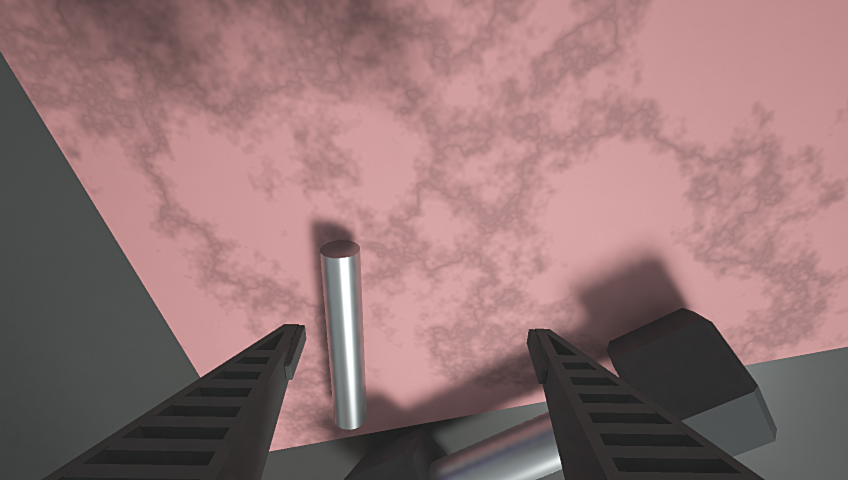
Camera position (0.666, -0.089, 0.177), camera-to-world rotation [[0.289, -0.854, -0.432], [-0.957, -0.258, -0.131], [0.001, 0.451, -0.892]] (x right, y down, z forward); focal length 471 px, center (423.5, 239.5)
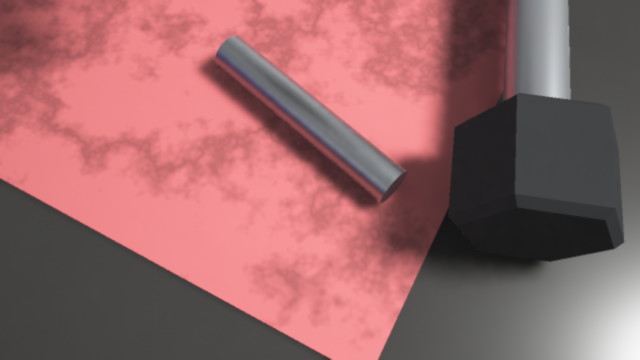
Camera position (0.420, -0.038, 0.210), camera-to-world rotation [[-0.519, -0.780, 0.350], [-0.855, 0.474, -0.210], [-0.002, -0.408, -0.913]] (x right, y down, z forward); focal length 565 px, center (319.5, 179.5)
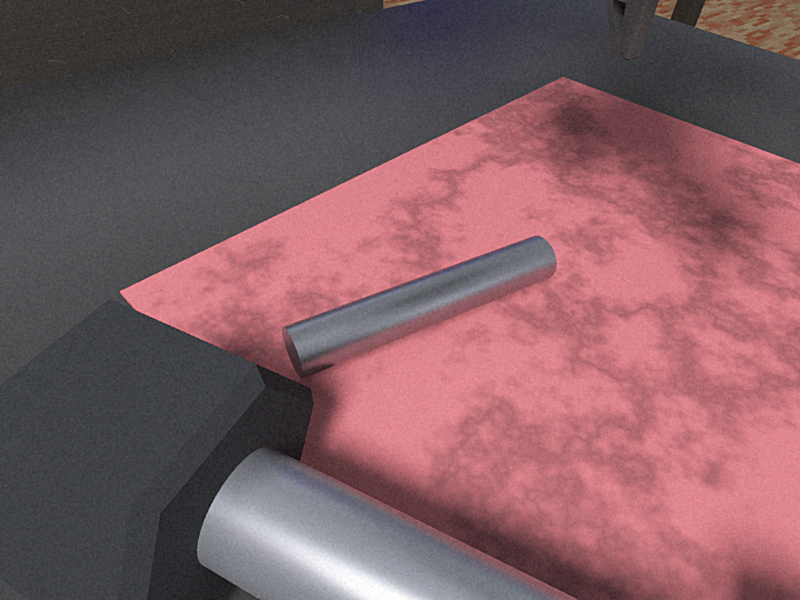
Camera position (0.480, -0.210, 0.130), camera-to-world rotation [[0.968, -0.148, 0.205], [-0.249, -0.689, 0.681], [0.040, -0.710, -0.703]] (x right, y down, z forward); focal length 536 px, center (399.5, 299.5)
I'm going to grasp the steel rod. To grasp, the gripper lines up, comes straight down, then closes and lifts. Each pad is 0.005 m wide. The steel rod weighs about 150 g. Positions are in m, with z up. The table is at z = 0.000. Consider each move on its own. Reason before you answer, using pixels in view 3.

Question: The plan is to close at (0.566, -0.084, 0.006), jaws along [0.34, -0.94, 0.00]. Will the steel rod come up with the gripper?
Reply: Open fingertips: (475, 223) and (592, 317)
Their height above the table: 0.006 m
Way in: clear.
The fingers overlap it by 0.010 m from their tips.
Width at the pads: 0.016 m
Once gripped, the pads press on it about 5° from head-on.
Weight: about 150 g
Center of mass: (429, 300), 0.042 m horizontally from the middle of where it's gripped
The pads can hold that.
Answer: Yes

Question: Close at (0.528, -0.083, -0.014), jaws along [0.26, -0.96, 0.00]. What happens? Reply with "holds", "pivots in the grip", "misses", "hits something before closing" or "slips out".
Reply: Open fingertips: (386, 272) and (470, 377)
Their height above the table: -0.014 m
Way in: a finger hits the table at (481, 349).
Answer: hits something before closing
